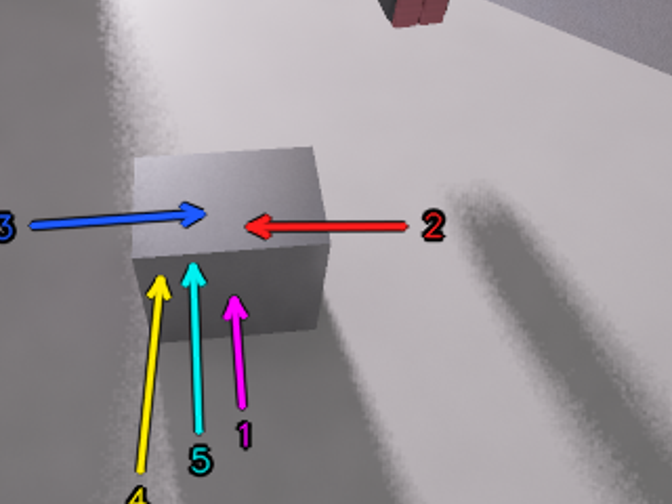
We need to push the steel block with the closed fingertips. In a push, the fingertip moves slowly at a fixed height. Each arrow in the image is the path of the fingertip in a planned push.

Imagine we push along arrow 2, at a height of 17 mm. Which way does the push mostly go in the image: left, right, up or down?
left

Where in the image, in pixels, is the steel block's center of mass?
(230, 248)

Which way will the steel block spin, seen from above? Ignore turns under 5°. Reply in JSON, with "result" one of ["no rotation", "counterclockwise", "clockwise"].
{"result": "counterclockwise"}
